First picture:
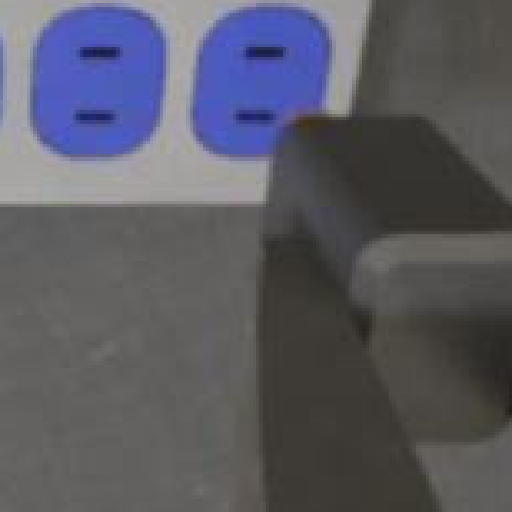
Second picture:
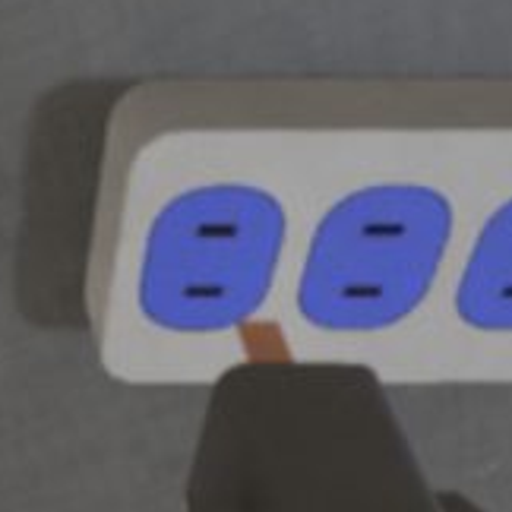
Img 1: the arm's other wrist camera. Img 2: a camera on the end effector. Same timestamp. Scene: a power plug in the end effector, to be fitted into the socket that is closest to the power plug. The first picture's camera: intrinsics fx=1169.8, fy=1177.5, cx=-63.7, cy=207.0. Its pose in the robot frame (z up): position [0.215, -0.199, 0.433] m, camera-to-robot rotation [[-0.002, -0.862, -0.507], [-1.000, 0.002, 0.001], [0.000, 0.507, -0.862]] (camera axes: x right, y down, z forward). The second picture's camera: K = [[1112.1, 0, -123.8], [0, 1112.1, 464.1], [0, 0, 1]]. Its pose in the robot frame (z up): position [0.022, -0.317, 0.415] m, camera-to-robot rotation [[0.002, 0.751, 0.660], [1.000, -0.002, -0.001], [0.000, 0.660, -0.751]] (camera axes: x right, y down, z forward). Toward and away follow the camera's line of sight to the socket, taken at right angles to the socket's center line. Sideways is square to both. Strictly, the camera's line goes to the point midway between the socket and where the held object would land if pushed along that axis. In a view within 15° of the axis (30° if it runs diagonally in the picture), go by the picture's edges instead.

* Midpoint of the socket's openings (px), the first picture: [260, 85]
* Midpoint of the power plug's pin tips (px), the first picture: [301, 151]
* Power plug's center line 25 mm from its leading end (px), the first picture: [353, 226]
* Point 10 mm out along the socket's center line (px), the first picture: [273, 109]
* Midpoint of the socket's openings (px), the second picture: [210, 262]
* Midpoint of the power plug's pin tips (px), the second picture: [247, 354]
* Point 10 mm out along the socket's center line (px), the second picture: [223, 292]
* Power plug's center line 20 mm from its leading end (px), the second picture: [276, 437]
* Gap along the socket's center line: 27 mm
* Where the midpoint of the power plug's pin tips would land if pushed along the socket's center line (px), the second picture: [209, 266]
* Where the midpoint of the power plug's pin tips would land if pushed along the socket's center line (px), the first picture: [260, 80]

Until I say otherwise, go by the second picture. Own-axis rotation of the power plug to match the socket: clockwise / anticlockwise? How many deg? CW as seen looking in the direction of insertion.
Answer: 0 degrees

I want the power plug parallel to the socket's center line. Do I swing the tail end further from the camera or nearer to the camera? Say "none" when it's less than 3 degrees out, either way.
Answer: none

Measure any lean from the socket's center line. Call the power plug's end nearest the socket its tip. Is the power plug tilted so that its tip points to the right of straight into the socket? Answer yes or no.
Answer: yes

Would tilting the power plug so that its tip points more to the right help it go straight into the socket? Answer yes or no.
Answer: no

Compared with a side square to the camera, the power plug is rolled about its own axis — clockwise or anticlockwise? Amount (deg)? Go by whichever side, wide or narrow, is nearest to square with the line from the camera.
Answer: 27 degrees clockwise

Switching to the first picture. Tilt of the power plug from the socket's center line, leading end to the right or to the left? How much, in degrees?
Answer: 3 degrees left

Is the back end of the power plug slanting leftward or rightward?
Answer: It slants rightward.
